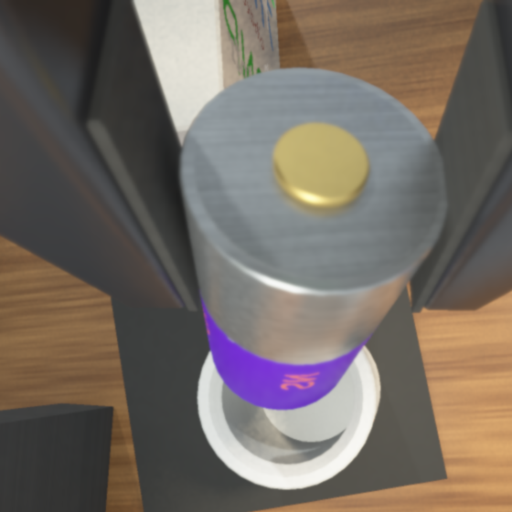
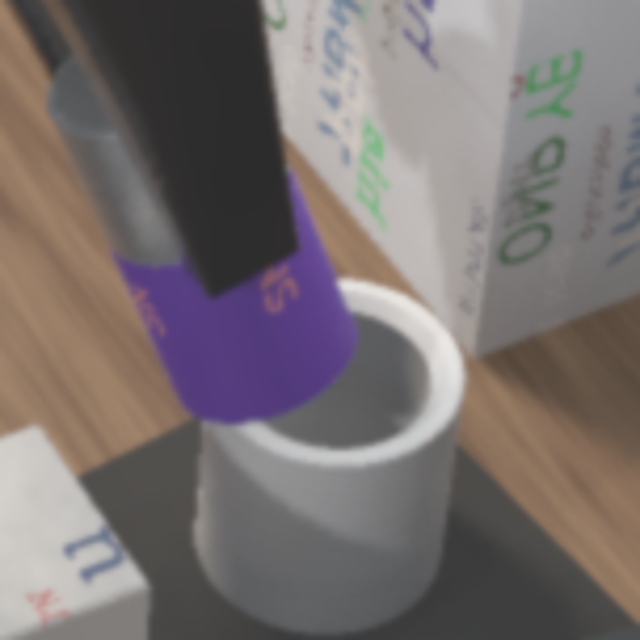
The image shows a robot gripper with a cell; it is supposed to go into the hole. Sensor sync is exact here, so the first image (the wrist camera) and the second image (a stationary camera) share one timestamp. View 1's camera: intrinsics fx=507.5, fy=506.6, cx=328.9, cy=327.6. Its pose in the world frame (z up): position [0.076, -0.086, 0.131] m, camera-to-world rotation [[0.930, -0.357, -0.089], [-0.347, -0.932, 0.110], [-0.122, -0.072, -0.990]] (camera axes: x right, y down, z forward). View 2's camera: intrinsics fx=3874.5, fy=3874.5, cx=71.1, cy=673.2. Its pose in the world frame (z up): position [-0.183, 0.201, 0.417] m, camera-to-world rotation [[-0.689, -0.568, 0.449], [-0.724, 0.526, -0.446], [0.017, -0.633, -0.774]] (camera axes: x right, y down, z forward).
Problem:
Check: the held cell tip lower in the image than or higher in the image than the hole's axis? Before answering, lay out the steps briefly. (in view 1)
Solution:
Leading end at (281, 341), hole at (284, 396)
Gap along the axis ≈ 5.0 mm
Pushed straight in, it lands at (287, 342)
Its miss has a component of 54.2 px toward the top of the picture
Scale that way ≈ 5.14 px/mm
Offset = 54.2 / 5.14 = 10.5 mm
=> higher
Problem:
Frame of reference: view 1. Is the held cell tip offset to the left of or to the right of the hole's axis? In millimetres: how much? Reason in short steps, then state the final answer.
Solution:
Leading end at (281, 341), hole at (284, 396)
Gap along the axis ≈ 5.0 mm
Pushed straight in, it lands at (287, 342)
Its miss has a component of 2.6 px to the right
Scale that way ≈ 5.04 px/mm
Offset = 2.6 / 5.04 = 0.5 mm
=> right, 0.5 mm
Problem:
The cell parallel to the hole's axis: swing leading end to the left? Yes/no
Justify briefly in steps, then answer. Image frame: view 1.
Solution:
Leading end at (281, 341)
50 mm back along its center line: (320, 168)
If it were straight, that would be at (160, 315)
The difference has a component of 145.6 px to the right
At about 10.62 px/mm, that's 145.6 / 10.62 = 13.7 mm
Its tail end leans asin(13.7 / 50) = 16° that way, so its leading end points to the left
=> no
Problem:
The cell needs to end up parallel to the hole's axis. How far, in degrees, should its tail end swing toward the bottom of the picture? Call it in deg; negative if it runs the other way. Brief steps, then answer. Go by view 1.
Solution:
Leading end at (281, 341)
50 mm back along its center line: (320, 168)
If it were straight, that would be at (160, 315)
The difference has a component of 153.6 px toward the top of the picture
At about 10.74 px/mm, that's 153.6 / 10.74 = 14.3 mm
Its tail end leans asin(14.3 / 50) = 17° that way, so its leading end points toward the bottom of the picture
=> 17
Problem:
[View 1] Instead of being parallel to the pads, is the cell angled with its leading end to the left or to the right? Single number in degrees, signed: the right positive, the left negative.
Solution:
-7
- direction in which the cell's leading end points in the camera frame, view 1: [-0.16, 0.35, 0.92]
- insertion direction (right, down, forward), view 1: [0.12, 0.07, 0.99]
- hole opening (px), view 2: (335, 368)
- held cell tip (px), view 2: (266, 361)
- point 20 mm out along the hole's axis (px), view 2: (346, 264)
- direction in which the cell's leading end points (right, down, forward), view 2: [0.36, 0.69, 0.63]
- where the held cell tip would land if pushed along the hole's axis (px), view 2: (264, 387)
